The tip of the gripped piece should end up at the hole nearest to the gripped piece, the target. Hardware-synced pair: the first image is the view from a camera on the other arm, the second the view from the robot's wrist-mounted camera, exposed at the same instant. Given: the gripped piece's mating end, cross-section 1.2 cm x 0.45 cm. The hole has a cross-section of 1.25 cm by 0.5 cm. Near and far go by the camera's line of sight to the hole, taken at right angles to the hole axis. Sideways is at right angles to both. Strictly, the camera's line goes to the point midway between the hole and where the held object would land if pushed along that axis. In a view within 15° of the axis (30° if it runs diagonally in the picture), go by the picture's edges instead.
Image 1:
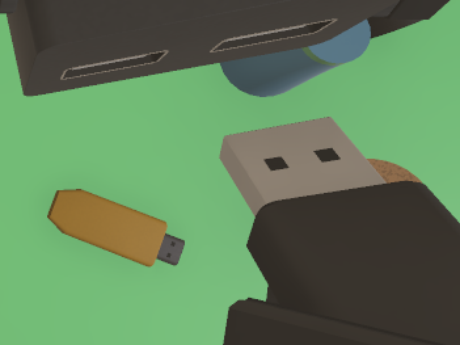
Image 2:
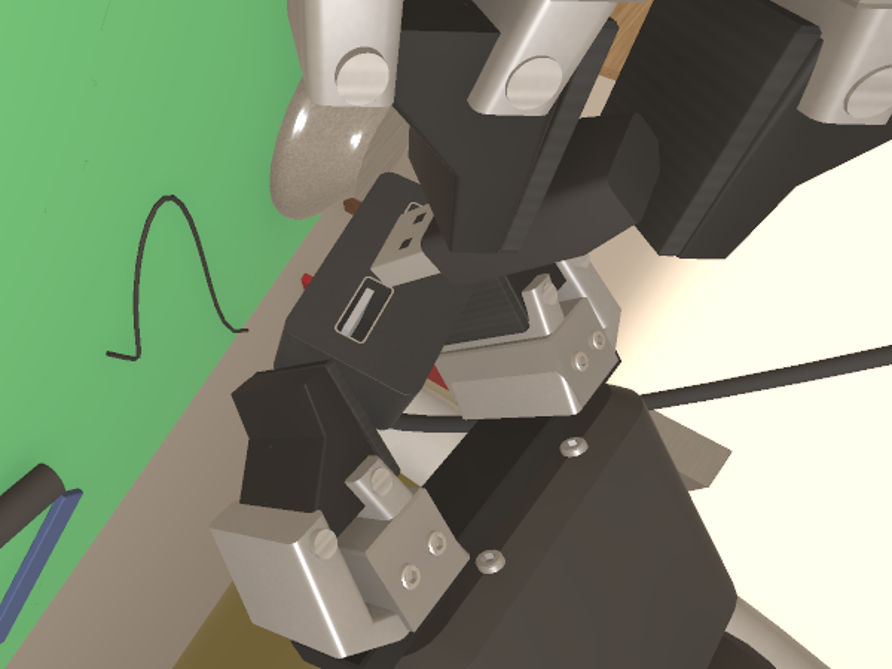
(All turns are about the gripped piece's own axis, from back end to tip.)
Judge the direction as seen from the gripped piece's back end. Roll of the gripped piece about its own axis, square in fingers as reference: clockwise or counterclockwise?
Clockwise
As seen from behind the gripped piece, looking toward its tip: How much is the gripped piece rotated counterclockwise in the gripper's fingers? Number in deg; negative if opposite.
-33
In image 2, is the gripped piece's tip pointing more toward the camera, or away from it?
Away
